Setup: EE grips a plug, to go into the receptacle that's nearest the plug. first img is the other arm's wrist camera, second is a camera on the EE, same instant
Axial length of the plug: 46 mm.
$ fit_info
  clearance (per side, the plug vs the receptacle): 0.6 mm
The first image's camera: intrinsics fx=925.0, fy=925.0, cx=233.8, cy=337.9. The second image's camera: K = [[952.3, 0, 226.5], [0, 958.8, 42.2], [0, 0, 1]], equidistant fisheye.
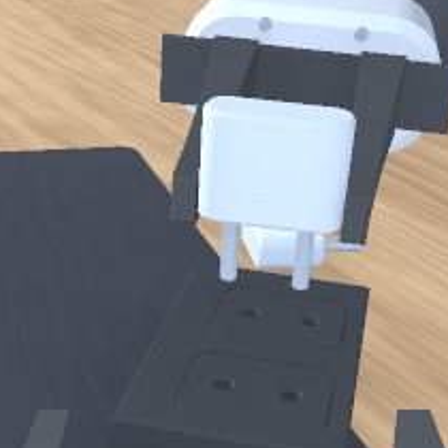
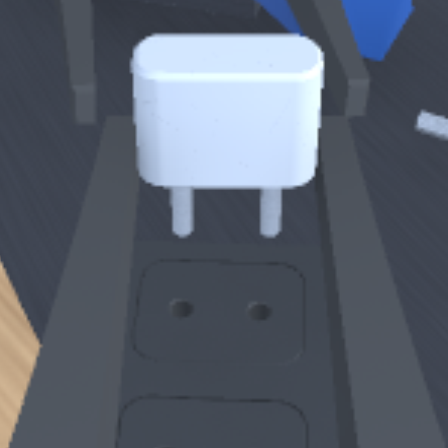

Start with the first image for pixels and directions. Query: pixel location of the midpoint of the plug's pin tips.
[263, 282]
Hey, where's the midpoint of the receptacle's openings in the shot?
[257, 389]
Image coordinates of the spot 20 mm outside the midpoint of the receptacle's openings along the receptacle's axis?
[263, 326]
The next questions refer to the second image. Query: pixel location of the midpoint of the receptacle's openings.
[220, 309]
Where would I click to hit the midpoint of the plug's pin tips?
[226, 230]
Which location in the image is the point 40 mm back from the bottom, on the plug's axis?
[227, 80]
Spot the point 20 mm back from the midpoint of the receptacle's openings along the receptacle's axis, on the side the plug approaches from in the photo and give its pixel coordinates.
[220, 252]
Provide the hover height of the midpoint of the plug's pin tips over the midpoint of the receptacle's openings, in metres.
0.031 m
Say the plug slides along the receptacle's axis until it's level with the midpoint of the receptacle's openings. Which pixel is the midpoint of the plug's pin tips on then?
[226, 322]
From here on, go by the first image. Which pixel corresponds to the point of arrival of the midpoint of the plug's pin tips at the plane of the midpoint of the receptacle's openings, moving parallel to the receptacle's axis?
[253, 381]
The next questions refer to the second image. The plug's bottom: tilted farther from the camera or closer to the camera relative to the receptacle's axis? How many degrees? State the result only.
0 degrees
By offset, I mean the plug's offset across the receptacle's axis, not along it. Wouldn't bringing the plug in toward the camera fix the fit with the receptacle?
No
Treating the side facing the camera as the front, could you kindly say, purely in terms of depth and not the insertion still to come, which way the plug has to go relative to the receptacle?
Toward the back
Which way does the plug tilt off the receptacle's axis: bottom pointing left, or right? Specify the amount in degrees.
0 degrees
